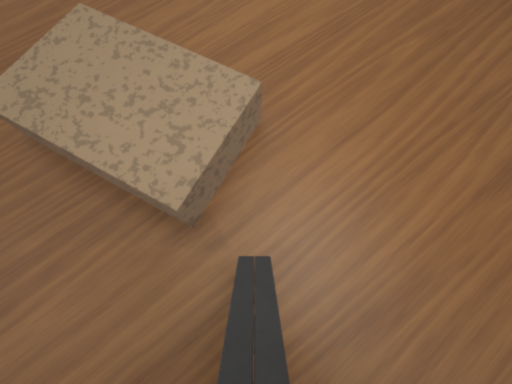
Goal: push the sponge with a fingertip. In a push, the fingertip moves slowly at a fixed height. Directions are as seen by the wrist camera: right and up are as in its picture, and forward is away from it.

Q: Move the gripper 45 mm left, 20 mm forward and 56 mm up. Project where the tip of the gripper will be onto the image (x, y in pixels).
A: (154, 133)

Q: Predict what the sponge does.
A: It slides along with almost no turn.

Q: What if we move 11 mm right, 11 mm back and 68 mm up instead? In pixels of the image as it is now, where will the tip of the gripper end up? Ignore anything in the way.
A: (286, 79)
